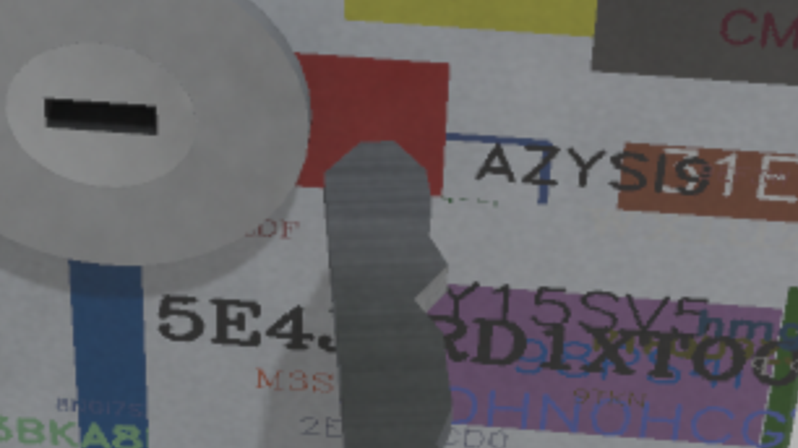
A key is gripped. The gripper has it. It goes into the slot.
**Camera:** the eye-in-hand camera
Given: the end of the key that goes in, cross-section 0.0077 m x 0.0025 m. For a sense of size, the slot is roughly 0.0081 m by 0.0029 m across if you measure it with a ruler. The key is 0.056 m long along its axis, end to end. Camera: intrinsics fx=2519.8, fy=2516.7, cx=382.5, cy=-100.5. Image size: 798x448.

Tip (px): x=376, y=154
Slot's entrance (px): x=101, y=116
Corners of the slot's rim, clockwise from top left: x=43, y=97, x=156, y=105, x=157, y=135, x=45, y=127
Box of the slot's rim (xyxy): [43, 97, 157, 135]
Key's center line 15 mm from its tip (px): x=393, y=312
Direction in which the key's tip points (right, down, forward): [-0.07, -0.61, 0.79]
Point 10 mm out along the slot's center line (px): x=77, y=213
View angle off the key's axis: 43.5 degrees
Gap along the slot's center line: 3.2 mm
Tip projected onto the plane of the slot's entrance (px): x=380, y=124
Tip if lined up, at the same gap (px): x=93, y=146
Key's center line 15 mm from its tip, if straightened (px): x=359, y=310

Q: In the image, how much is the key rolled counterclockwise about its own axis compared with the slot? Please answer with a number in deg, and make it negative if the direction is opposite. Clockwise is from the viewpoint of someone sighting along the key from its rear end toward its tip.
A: 0.0

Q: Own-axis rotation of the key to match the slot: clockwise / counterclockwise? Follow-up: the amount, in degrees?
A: 0.0 degrees

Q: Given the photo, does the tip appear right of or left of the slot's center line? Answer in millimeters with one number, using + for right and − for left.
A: 19.6

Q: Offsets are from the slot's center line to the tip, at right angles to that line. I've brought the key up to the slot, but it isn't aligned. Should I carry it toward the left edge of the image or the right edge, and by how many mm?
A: The left edge, 19.6 mm

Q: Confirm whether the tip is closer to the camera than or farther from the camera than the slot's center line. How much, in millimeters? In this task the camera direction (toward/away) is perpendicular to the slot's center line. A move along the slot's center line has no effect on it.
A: 3.9 mm closer

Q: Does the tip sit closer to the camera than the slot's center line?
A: Yes

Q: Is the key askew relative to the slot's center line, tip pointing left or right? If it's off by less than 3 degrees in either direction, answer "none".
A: Left

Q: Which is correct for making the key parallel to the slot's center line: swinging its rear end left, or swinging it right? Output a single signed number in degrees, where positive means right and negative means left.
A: -8.5
